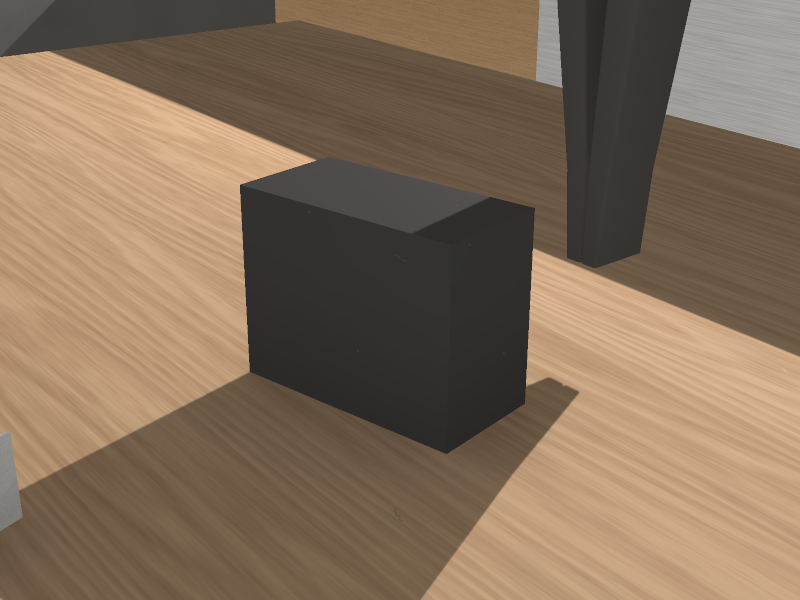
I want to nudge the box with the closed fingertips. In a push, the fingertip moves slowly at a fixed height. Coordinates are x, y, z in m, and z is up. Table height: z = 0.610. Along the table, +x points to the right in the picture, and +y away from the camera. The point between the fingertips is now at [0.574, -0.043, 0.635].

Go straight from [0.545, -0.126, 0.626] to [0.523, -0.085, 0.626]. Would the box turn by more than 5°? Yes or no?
No
